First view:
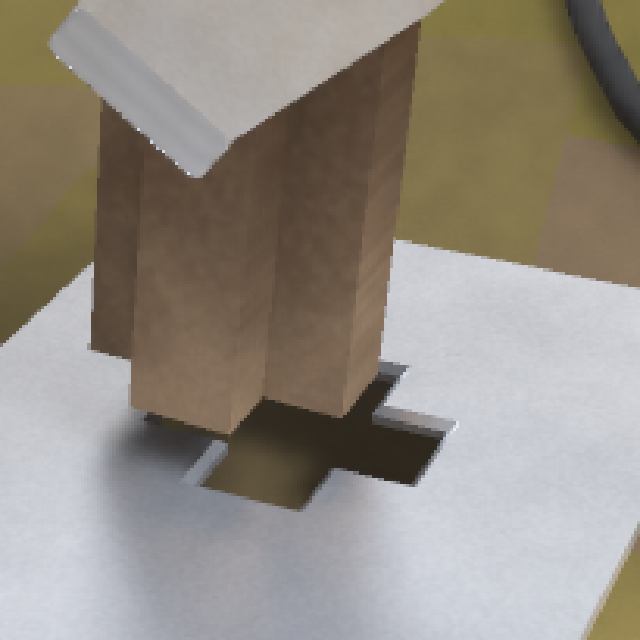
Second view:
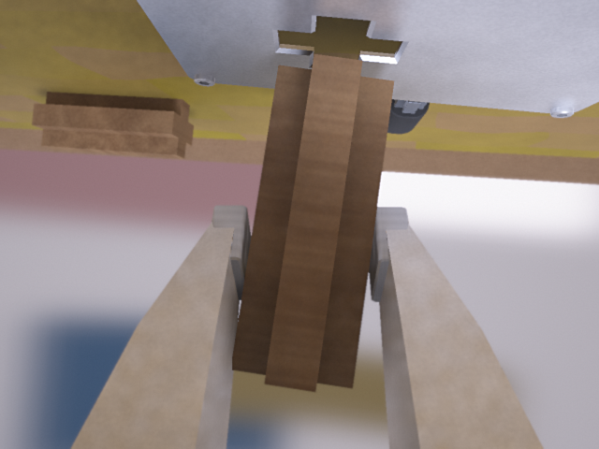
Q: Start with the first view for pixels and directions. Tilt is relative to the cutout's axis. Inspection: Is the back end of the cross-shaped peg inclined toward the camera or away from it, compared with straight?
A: The back end is inclined 2° away from the camera.

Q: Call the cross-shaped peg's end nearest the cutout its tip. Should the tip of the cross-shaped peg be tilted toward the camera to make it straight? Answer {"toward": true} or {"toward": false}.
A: {"toward": false}

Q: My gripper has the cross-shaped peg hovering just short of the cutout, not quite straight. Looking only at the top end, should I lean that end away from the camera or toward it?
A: Toward the camera.

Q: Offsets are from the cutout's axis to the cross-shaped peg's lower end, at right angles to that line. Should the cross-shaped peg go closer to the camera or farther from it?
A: Closer

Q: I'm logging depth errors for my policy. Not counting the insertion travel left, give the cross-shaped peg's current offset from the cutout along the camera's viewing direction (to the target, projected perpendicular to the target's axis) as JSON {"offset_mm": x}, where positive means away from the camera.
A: {"offset_mm": 3.0}

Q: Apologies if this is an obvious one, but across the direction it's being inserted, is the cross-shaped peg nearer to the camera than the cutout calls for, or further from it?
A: further

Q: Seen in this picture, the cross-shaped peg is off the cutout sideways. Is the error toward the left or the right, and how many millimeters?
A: Toward the left, 7.4 mm

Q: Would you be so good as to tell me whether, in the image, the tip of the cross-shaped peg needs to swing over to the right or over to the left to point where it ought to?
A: It needs to swing 5° over to the right.

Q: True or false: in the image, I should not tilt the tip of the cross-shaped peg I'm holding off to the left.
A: True

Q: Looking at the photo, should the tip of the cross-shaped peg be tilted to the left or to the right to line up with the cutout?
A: To the right.
